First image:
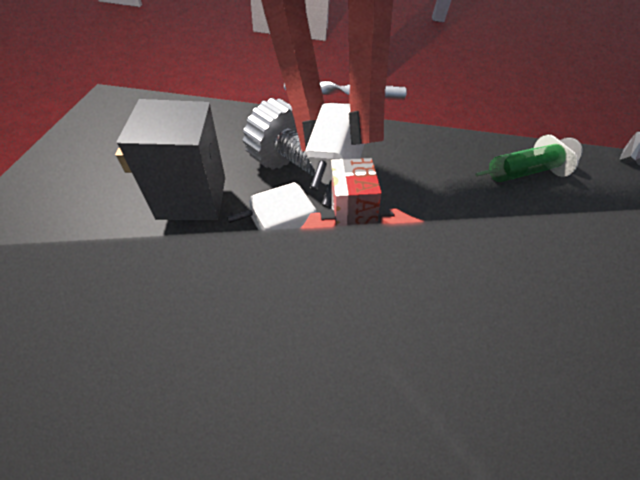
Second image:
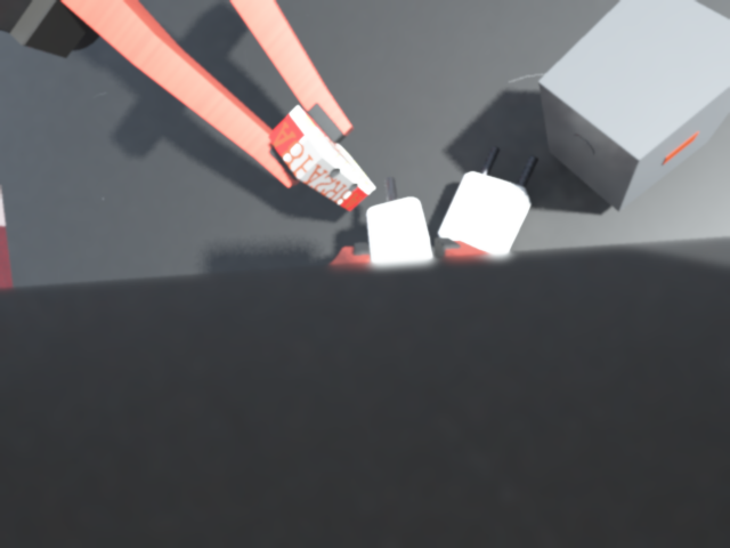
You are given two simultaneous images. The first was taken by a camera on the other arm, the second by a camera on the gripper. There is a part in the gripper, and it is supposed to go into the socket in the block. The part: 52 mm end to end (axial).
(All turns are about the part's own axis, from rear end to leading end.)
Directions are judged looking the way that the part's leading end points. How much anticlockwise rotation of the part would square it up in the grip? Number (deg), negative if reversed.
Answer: -15
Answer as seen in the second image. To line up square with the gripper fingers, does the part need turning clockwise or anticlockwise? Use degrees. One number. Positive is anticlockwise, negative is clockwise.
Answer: -15
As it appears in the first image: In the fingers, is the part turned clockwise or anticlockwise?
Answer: Clockwise
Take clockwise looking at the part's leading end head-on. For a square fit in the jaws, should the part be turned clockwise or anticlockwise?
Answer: Anticlockwise
